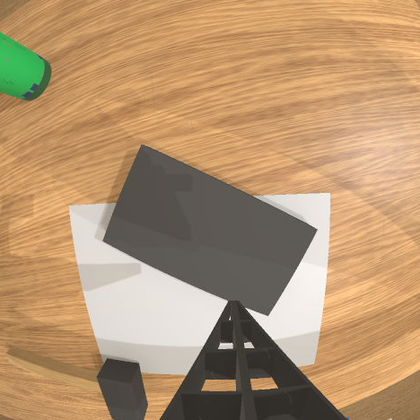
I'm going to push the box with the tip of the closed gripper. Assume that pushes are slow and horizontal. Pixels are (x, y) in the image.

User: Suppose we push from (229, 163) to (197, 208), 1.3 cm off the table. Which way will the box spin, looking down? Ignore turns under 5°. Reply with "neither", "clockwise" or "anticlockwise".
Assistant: anticlockwise
